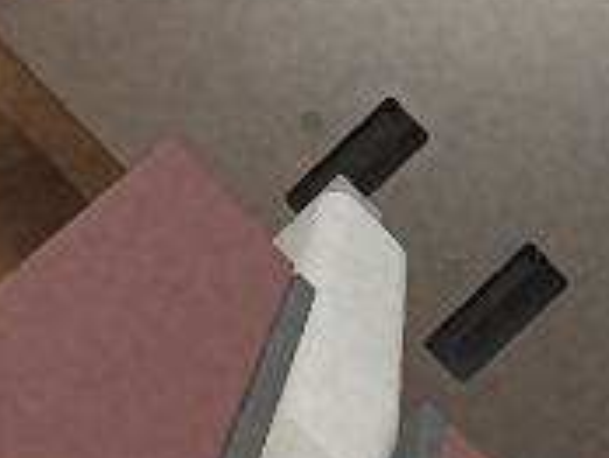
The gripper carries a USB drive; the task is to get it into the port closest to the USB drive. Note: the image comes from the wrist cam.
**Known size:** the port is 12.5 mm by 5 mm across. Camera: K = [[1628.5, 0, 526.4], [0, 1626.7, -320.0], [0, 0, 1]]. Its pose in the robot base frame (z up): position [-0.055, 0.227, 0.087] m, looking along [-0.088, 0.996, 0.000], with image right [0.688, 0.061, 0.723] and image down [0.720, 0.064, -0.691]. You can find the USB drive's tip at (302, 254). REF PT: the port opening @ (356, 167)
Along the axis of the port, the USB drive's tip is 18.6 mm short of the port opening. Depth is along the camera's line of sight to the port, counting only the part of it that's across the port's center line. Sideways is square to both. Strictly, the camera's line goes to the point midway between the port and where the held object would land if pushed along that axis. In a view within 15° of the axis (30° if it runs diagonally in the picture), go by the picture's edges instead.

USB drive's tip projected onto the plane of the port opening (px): (332, 175)
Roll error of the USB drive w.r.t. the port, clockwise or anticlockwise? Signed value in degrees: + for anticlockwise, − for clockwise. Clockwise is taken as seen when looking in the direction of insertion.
+1
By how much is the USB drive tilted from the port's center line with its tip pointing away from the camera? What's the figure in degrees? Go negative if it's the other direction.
+4
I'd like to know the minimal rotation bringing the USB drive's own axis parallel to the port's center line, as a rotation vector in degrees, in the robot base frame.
[4, 0, 0]
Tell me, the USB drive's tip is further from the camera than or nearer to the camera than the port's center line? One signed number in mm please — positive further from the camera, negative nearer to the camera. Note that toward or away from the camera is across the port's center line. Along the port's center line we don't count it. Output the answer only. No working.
+1.3
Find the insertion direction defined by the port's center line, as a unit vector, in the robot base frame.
[-0.09, 1.00, 0.00]
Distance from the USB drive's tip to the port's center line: 2.1 mm
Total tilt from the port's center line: 4 deg
